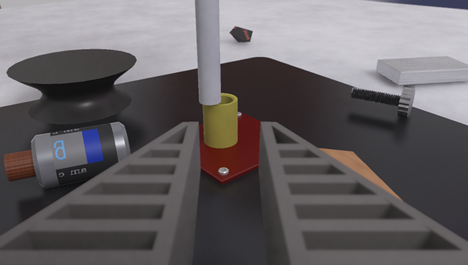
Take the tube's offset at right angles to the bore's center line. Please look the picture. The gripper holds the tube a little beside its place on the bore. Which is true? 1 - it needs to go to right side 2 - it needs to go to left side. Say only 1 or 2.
1
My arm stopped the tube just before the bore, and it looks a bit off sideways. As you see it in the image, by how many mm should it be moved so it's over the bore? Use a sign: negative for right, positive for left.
-5.4 mm
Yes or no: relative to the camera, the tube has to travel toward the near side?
No
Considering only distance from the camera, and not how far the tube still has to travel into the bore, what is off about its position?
It is too close to the camera
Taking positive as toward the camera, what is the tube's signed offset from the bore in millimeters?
+5.9 mm
